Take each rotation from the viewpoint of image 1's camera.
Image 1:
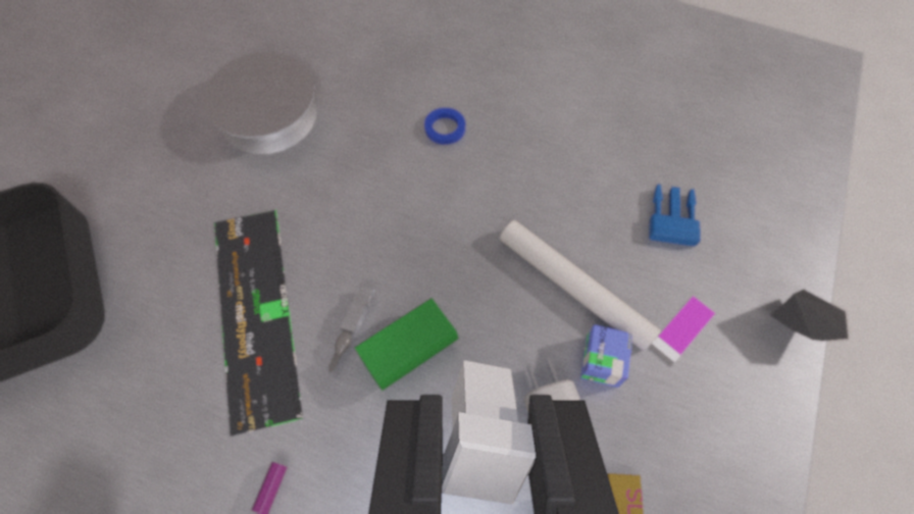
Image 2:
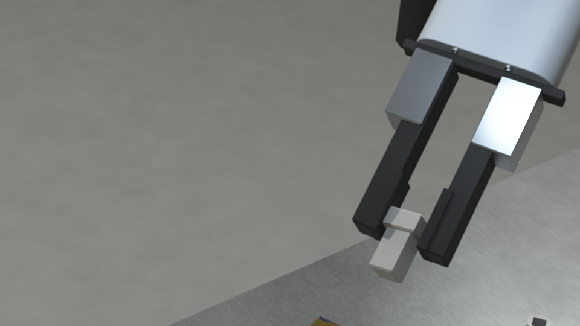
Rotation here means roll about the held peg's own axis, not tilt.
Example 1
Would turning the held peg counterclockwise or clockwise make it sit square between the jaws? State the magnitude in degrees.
Counterclockwise, 15°
